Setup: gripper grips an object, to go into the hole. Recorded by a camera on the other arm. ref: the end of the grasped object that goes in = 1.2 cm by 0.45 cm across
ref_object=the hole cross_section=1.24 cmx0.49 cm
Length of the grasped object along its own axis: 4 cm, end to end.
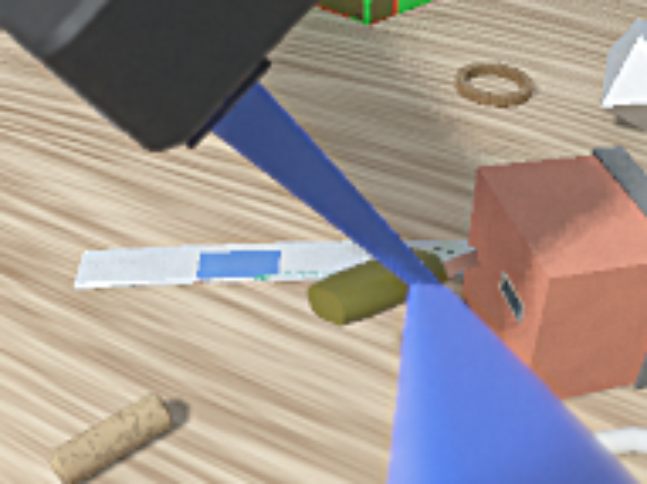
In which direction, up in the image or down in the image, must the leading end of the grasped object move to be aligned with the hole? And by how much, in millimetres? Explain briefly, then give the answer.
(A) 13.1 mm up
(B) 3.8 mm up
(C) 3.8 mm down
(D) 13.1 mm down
Tip at [462, 252], hole at [511, 297]
Gap along the axis ≈ 12.0 mm
Pushed straight in, it lands at [507, 245]
Its miss has a component of 51.8 px up in the image
Scale that way ≈ 3.95 px/mm
Offset = 51.8 / 3.95 = 13.1 mm
Answer: D
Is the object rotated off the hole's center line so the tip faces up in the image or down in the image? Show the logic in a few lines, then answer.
Tip at [462, 252]
30 mm back along its center line: [363, 290]
If it were straight, that would be at [344, 270]
The difference has a component of 23.4 px down in the image
At about 4.27 px/mm, that's 23.4 / 4.27 = 5.5 mm
Its rear end leans asin(5.5 / 30) = 11° that way, so its tip points up in the image
Answer: up
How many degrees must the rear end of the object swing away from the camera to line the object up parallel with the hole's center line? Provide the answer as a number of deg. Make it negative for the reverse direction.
+18
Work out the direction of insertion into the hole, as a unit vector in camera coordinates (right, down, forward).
[0.97, -0.18, 0.19]
